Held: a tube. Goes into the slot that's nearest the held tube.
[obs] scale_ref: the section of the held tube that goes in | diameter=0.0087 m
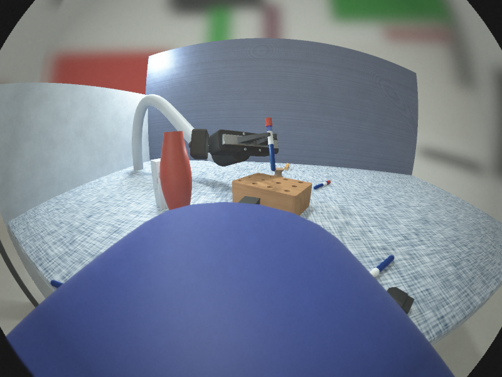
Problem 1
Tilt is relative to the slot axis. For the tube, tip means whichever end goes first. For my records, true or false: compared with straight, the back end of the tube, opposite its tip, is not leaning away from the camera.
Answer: False

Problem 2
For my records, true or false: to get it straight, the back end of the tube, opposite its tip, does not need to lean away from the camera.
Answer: True

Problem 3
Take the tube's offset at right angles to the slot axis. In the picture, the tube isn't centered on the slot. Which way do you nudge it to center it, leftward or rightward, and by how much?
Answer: Leftward, 4.1 mm

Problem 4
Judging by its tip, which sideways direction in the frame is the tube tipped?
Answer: Right

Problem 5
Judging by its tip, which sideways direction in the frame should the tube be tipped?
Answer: Left
